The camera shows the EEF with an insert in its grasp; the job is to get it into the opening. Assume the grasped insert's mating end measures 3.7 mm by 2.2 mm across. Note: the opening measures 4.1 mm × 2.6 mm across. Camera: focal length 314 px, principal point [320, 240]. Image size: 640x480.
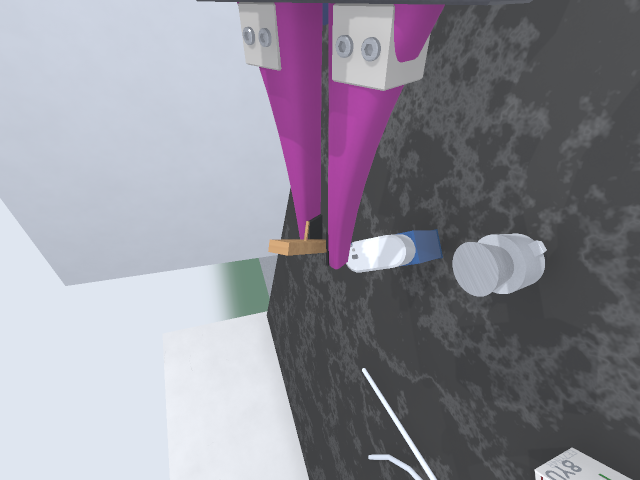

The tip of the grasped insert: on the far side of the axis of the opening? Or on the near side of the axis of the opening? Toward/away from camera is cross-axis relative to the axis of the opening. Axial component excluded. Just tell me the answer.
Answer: near side
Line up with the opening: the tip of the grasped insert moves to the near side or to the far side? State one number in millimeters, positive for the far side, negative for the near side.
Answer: 8.5
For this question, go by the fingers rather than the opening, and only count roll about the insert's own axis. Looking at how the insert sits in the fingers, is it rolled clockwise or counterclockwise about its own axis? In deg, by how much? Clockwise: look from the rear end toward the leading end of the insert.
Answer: Unclear from this view: somewhere between 15.0° clockwise and 28.0° counterclockwise. I'd look again from closer, or from another side.
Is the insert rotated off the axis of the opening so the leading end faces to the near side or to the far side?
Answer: far side
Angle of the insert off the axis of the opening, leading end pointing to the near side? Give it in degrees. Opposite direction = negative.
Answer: -7.9
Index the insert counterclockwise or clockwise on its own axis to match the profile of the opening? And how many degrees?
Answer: Unclear from this view: probably between 19.0° clockwise and 24.0° counterclockwise. A closer look or another angle would help.
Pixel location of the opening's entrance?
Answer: [355, 256]
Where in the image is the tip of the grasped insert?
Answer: [349, 244]
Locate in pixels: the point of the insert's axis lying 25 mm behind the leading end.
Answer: [329, 245]
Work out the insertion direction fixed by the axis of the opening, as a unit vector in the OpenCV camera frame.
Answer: [0.57, -0.03, 0.82]
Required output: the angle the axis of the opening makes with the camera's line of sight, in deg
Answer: 28.7
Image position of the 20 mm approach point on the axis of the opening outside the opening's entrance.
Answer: [337, 259]
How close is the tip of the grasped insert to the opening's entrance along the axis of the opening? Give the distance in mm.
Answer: 20.1 mm
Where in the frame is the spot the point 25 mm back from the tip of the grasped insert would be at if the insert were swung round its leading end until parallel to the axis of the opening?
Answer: [322, 246]
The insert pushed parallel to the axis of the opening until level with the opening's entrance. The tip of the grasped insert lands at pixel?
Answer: [366, 243]
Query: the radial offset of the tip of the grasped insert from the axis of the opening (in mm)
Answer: 11.1
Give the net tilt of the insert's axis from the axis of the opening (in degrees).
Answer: 7.9
